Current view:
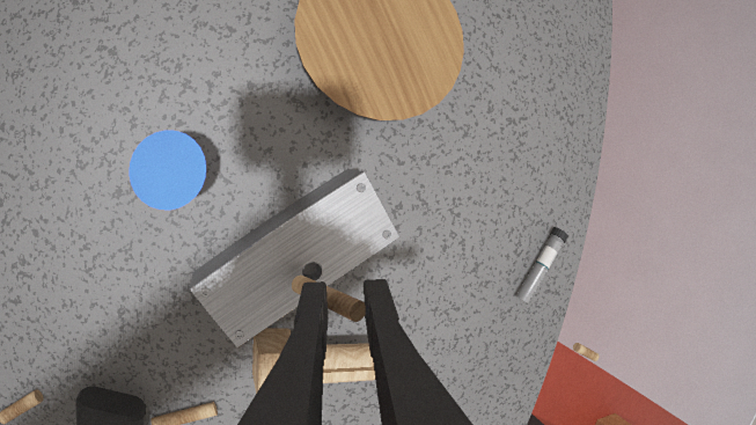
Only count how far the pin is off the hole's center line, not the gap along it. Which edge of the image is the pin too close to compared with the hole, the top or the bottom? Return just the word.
bottom
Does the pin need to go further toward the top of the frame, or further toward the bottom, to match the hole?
Further toward the top
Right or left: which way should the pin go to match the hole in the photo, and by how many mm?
Right, 8 mm
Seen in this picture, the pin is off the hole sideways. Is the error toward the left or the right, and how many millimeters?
Toward the left, 8 mm
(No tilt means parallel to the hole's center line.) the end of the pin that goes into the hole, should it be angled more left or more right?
right
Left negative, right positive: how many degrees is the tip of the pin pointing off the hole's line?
-21°
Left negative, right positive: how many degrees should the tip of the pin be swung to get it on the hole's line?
21°
